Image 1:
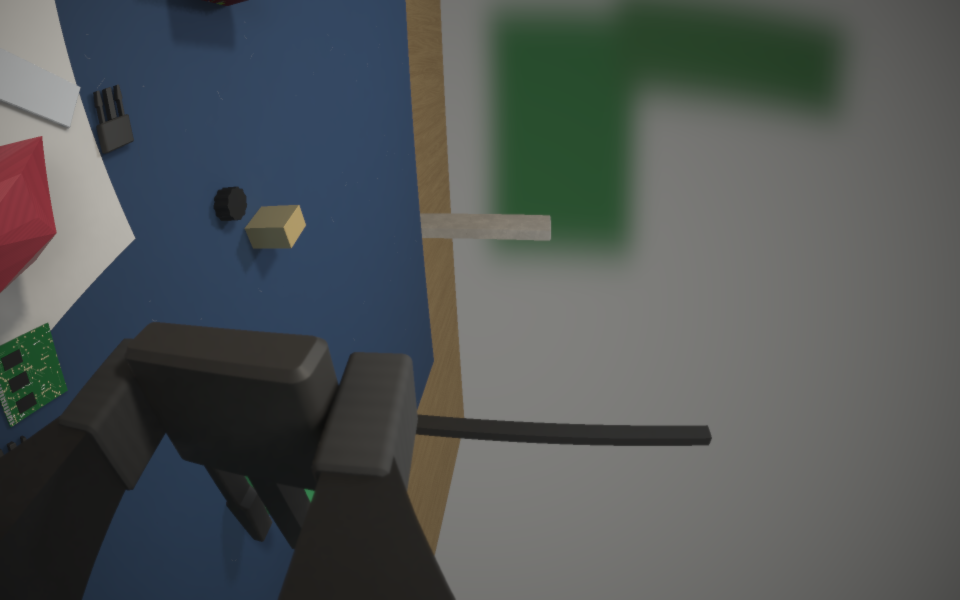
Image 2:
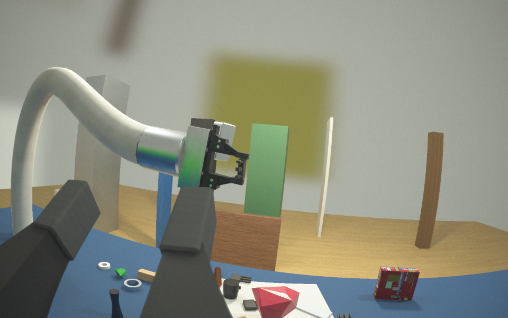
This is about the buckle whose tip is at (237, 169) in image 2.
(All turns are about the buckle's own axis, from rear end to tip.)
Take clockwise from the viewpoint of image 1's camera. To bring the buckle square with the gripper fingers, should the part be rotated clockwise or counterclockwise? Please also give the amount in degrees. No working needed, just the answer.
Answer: Counterclockwise, 6.6 deg

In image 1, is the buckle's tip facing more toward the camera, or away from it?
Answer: Away
